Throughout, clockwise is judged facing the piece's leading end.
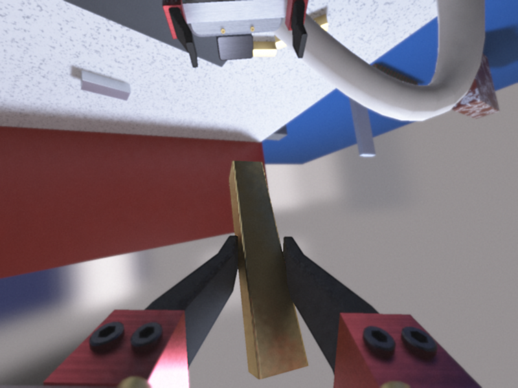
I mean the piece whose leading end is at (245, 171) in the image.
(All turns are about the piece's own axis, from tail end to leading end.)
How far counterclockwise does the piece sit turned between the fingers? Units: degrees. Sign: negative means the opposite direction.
14
